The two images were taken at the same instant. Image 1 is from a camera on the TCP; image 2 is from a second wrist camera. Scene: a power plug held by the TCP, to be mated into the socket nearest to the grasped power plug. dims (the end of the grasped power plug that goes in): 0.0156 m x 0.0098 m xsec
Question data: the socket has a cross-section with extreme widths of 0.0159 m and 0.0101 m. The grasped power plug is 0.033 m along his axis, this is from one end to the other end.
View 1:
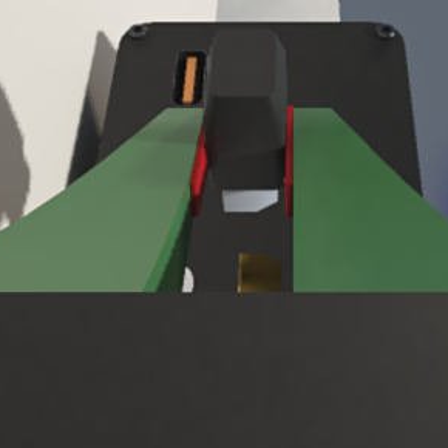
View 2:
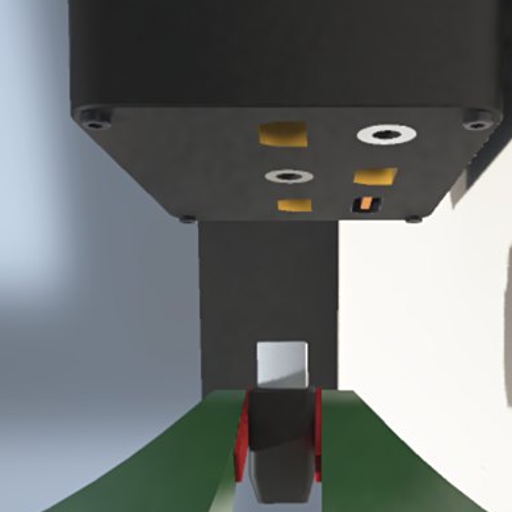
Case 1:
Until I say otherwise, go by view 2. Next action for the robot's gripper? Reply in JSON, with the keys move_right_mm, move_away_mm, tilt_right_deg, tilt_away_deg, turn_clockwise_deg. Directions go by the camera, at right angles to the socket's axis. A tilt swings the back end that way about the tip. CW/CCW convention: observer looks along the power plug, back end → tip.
{"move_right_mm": -0.1, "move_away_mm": 0.0, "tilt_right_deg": 0, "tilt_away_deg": 0, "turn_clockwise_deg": 0}
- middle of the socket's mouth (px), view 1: [259, 283]
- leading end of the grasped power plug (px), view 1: [252, 178]
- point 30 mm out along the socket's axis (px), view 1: [255, 214]
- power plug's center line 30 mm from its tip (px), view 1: [244, 72]
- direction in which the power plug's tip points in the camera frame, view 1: [0.00, 0.63, 0.78]
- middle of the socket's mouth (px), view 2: [282, 134]
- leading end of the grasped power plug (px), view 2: [283, 342]
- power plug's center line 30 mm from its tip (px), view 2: [284, 483]
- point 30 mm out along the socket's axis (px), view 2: [282, 281]
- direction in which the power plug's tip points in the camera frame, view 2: [0.00, -1.00, -0.06]
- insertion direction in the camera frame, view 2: [0.00, -1.00, -0.06]
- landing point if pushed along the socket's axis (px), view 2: [282, 134]
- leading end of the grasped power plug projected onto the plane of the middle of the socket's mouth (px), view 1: [259, 284]
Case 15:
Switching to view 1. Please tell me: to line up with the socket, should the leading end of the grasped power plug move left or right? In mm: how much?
right, 0.1 mm
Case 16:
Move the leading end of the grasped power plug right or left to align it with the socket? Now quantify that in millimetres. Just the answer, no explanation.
right, 0.1 mm
